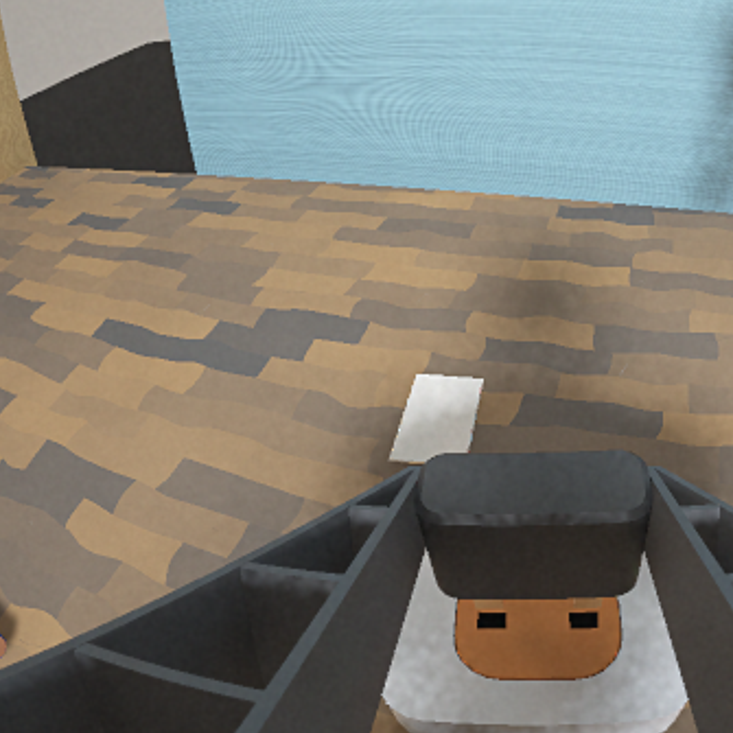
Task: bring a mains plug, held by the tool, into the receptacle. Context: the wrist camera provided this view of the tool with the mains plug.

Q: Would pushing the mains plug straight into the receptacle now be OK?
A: Yes. It's lined up and straight, so push it straight in.
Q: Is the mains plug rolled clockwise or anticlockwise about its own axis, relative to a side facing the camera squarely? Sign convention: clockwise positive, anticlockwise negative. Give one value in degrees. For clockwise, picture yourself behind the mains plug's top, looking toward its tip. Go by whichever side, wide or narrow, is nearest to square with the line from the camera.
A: 2
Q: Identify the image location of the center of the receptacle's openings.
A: (538, 621)
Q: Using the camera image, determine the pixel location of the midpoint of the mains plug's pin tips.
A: (538, 603)
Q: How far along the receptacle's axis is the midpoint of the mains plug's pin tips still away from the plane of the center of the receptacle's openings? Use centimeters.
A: 1.02 cm
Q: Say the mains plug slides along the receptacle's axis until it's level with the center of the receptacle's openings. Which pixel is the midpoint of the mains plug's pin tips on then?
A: (538, 621)
